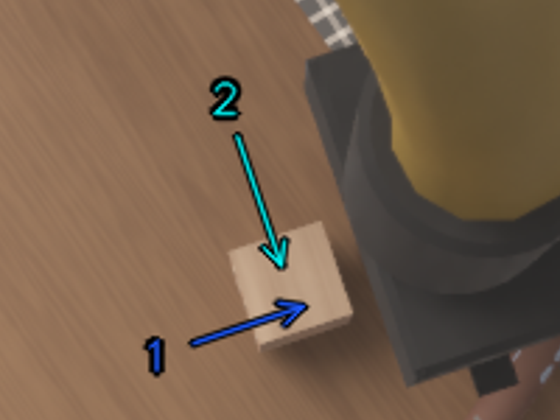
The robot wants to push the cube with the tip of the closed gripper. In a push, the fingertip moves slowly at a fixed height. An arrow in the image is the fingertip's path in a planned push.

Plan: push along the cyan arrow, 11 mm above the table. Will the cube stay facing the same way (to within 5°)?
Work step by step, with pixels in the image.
The push goes from (237, 135) to (281, 265).
In the image, it goes mostly down.
The center of mass is at (289, 288).
The push's line passes through the center of mass.
Pushing down, through the center of mass, slides it with almost no turn.
Answer: Yes
